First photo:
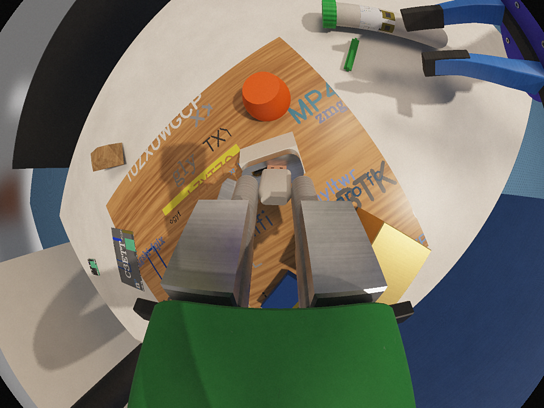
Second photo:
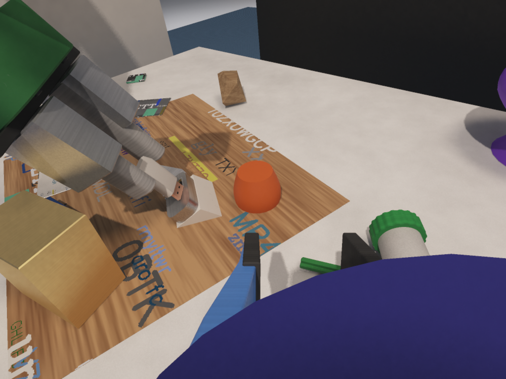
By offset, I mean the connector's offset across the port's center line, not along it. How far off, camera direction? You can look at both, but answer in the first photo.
4.5 mm too close to the camera.

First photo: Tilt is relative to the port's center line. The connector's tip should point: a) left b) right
a

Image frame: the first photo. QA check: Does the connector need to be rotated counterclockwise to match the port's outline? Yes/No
Yes

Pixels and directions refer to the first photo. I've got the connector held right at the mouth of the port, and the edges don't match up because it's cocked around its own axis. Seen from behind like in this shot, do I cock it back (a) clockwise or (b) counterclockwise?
b

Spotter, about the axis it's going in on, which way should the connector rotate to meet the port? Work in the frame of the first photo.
Counterclockwise

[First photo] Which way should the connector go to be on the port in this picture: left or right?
left

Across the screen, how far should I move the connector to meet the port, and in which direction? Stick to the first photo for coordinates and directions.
11.4 mm to the left

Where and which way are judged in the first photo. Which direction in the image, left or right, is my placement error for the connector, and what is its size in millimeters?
Right, 11.4 mm
